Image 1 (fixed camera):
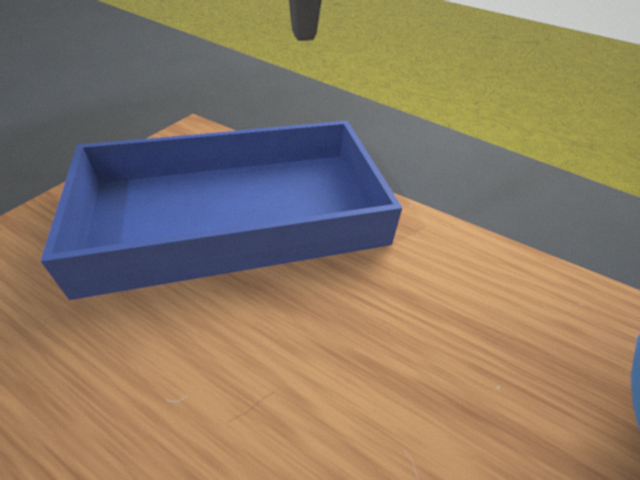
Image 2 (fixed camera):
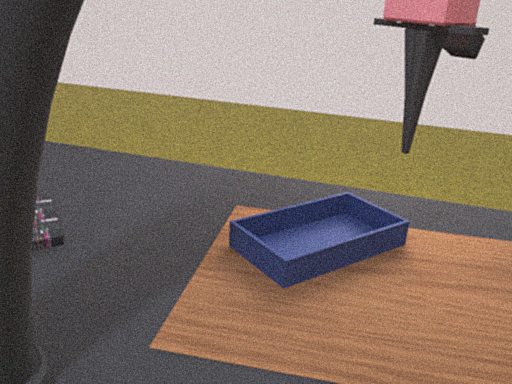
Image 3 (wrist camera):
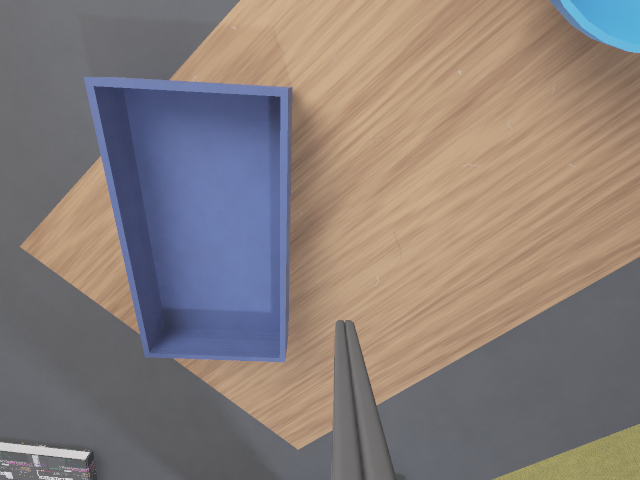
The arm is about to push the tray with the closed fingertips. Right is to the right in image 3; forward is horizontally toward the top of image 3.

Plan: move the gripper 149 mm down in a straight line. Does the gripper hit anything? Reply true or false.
true
